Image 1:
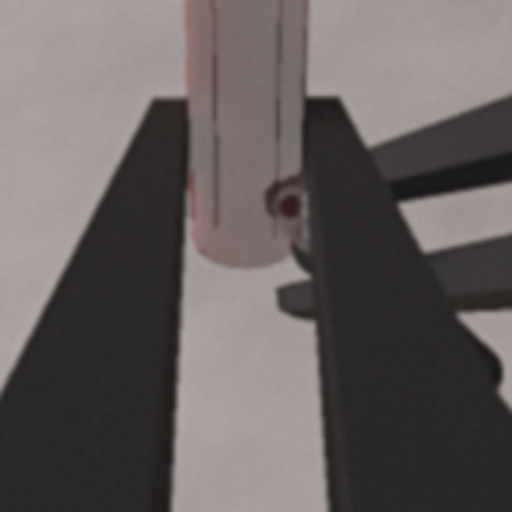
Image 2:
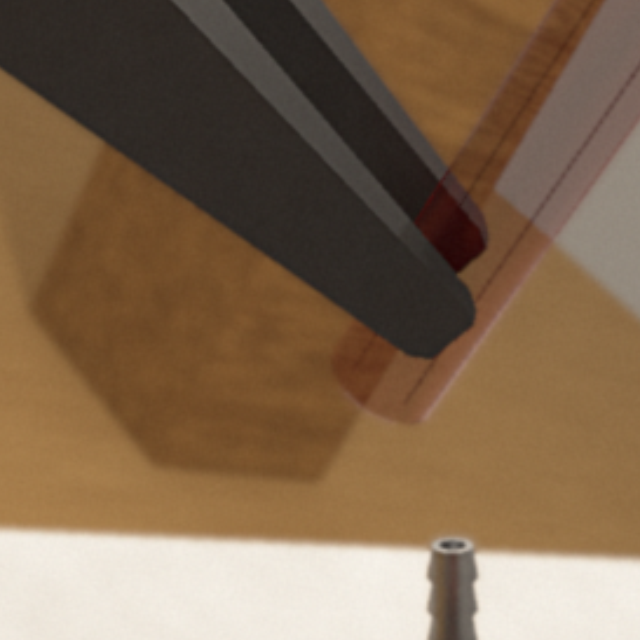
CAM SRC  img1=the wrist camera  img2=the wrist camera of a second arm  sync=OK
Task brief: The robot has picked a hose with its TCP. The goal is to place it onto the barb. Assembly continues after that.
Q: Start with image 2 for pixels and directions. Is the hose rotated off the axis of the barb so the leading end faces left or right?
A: Left

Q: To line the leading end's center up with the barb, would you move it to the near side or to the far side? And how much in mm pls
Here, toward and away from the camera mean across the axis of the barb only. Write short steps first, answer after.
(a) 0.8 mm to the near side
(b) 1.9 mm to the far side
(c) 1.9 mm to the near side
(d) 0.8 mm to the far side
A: Image 2: leading end at [380, 385], barb at [452, 544]
Image 1: leading end at [246, 232], barb at [291, 206]
Let g be the gap along the axis, d the offset away from image 2's camera, and s the offset to the right in image 2
s ≈ -5.7 mm
In image 2 it looks 12.7 mm out along the axis: 0.93 g + 0.37 d + 0.01 s = 12.7
In image 1 it looks 4.1 mm across the axis (down is positive): 0.8 d - 0.6 s = 4.1
Solving: g = 13.4 mm, d = 0.8 mm
So: a

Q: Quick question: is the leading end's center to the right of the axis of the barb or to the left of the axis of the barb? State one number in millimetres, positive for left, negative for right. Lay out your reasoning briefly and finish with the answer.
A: Leading end at [380, 385], barb at [452, 544]
Gap along the axis ≈ 13.4 mm
Pushed straight on, it lands at [383, 542]
Its miss has a component of 68.7 px left
Scale that way ≈ 11.96 px/mm
Offset = 68.7 / 11.96 = 5.7 mm
So: 5.7

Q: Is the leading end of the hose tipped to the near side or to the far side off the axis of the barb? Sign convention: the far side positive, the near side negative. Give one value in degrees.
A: 22

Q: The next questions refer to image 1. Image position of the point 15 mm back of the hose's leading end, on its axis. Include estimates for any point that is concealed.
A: [246, 88]

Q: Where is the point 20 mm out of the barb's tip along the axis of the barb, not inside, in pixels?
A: [220, 141]

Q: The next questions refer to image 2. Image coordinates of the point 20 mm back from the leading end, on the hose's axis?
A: [513, 187]

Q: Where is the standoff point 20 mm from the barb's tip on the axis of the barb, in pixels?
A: [452, 303]

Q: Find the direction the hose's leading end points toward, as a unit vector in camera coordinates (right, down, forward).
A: [-0.50, 0.57, 0.65]

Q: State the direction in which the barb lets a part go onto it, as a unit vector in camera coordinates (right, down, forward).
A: [0.00, 0.89, 0.45]

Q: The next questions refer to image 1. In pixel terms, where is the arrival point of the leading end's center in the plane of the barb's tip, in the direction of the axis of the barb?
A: [292, 269]

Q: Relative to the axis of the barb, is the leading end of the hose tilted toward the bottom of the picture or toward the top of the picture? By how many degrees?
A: 33° down

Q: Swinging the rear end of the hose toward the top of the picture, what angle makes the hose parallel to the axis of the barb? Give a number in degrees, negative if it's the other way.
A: -33

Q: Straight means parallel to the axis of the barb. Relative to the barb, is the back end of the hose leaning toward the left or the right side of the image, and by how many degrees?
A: Toward the right side, 15 degrees

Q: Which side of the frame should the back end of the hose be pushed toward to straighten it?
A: Left
